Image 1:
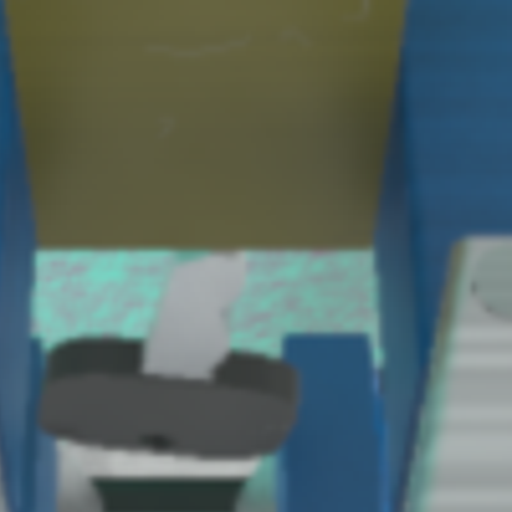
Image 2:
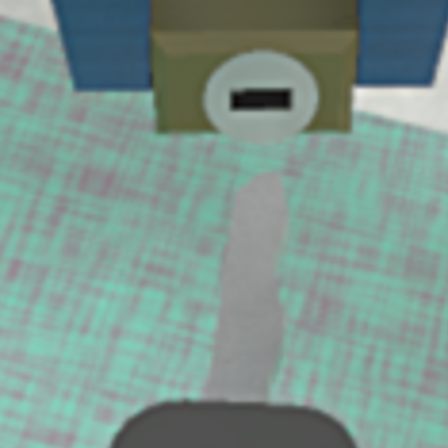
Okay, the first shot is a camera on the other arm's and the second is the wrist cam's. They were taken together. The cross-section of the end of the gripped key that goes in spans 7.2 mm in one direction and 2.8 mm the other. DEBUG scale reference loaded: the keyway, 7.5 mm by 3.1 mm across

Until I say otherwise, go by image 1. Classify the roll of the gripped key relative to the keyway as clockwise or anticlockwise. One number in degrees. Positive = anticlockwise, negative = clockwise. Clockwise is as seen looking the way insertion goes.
4
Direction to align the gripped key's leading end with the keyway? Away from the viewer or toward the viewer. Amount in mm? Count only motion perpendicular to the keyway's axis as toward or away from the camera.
1.1 mm toward
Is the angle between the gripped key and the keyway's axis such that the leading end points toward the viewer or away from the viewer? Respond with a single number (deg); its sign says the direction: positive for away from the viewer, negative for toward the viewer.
-7
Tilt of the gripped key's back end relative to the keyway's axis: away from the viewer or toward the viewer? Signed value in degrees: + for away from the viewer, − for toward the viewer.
7
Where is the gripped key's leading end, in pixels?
(225, 240)
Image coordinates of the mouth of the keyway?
(216, 165)
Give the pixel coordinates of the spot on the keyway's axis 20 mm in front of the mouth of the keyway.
(215, 292)
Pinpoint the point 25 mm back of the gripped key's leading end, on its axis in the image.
(188, 341)
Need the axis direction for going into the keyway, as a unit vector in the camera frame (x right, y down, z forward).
[0.00, -0.62, -0.78]
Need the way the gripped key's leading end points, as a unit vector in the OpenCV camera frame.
[0.13, -0.51, -0.85]
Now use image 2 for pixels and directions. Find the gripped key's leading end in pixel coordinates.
(271, 181)
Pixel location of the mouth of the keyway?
(261, 99)
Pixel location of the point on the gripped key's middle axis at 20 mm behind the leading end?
(253, 324)
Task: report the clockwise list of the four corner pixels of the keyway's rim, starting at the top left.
(229, 88), (293, 88), (292, 109), (229, 110)
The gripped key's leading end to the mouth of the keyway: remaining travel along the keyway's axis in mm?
13.4 mm
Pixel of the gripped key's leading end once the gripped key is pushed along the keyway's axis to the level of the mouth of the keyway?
(268, 107)
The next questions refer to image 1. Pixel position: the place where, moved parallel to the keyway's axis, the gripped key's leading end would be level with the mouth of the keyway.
(227, 152)
